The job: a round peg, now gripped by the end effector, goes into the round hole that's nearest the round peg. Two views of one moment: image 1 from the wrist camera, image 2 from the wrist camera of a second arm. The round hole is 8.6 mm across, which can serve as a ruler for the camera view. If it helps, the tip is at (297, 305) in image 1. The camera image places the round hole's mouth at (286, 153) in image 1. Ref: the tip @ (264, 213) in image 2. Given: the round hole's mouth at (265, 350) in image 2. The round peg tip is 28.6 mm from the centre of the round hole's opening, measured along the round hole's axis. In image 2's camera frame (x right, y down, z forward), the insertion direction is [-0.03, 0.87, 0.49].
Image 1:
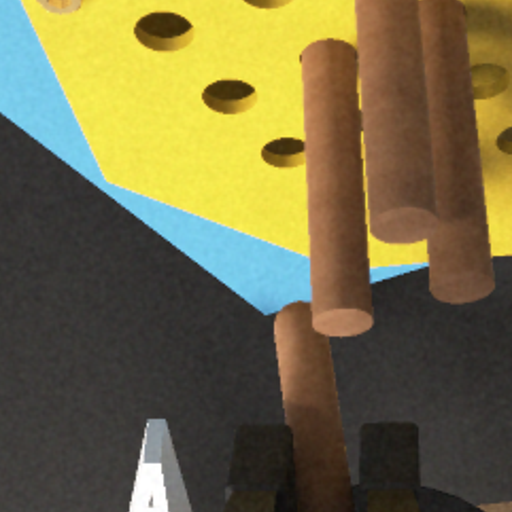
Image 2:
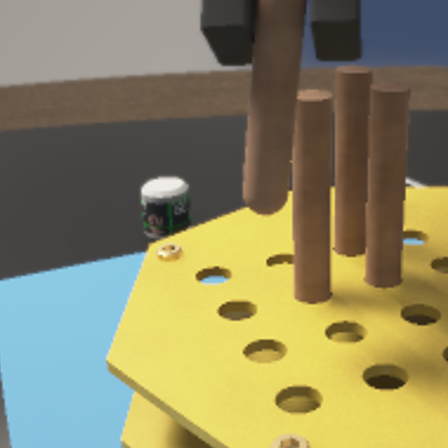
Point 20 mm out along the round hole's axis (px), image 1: (290, 258)
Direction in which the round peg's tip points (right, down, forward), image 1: [-0.12, -0.86, 0.49]
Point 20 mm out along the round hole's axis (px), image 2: (261, 257)
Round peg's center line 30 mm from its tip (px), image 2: (278, 44)
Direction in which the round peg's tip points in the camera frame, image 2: [-0.12, 0.90, 0.41]
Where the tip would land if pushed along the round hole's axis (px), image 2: (269, 350)
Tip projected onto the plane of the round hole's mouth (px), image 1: (291, 152)
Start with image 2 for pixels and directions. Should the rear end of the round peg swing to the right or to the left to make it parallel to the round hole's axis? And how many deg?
Left, 6°
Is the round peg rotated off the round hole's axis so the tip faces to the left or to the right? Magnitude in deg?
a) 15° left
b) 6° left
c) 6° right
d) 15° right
b
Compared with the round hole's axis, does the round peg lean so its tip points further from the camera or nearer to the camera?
Nearer
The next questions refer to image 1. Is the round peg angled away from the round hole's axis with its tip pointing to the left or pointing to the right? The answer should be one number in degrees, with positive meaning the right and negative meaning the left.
-5
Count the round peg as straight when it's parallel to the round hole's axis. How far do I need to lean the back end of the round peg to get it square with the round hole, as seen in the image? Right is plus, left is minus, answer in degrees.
-5°
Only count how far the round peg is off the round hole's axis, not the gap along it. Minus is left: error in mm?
1 mm
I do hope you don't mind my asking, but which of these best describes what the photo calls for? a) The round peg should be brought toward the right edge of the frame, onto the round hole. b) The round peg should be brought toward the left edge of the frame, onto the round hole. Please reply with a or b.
b
